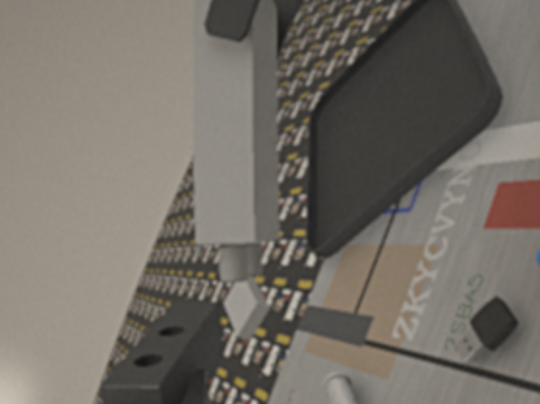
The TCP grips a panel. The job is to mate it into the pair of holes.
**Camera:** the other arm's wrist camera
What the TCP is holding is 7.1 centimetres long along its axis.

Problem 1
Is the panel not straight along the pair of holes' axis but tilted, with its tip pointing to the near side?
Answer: yes
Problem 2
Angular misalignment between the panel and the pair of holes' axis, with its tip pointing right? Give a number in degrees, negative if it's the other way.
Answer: -5
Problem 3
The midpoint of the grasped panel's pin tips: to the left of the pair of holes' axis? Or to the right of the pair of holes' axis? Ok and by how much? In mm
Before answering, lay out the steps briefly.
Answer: Tip at [242, 278], pair of holes at [160, 345]
Gap along the axis ≈ 13.0 mm
Pushed straight in, it lands at [247, 330]
Its miss has a component of 88.9 px right
Scale that way ≈ 4.24 px/mm
Offset = 88.9 / 4.24 = 21.0 mm
So: 21.0 mm right
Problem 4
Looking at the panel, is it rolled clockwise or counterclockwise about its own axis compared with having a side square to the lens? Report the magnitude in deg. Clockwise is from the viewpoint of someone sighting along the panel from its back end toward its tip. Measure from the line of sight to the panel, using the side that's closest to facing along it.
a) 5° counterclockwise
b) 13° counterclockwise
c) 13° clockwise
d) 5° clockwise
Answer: c
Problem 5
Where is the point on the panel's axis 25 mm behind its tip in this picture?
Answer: [240, 169]
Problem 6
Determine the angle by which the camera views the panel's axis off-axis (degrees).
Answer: 85
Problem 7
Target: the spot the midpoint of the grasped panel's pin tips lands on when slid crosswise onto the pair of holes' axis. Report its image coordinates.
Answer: [151, 292]
